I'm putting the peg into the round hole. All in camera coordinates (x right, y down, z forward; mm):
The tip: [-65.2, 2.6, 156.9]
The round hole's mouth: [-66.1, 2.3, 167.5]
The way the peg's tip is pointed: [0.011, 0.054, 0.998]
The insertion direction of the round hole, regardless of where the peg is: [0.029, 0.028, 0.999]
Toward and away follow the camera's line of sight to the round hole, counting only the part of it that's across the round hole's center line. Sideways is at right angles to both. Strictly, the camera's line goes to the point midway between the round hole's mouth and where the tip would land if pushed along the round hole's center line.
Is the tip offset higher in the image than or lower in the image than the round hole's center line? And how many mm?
lower, 0.6 mm
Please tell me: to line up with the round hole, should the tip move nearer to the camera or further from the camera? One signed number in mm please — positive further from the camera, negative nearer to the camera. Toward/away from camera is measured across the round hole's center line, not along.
1.2
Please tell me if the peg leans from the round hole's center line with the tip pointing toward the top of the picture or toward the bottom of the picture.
down
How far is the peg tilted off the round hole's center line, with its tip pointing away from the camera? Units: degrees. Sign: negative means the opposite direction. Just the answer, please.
1
